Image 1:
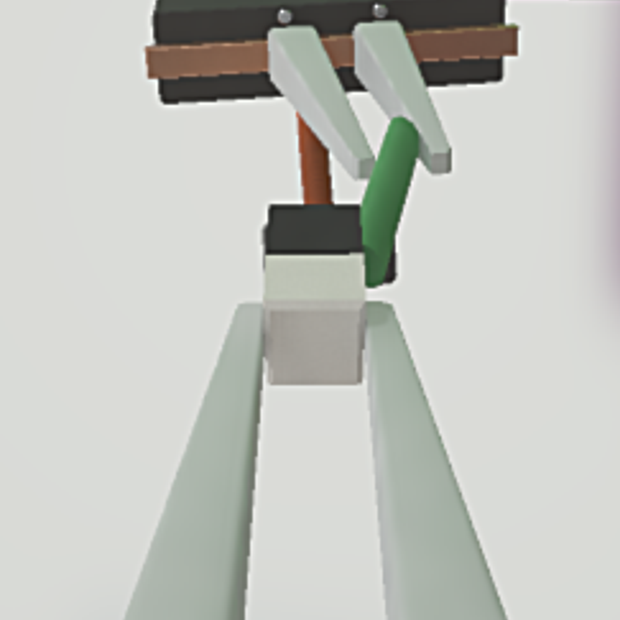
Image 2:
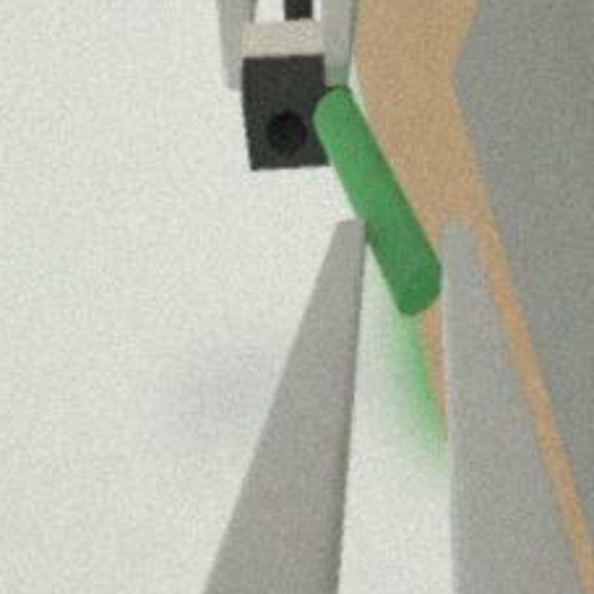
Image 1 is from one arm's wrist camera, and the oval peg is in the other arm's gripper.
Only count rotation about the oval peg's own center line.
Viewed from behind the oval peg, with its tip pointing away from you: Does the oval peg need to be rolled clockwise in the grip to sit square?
No
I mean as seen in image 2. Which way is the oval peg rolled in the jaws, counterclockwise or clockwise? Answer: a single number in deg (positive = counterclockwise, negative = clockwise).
-21
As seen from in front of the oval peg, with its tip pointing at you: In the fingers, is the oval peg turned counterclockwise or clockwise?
Counterclockwise
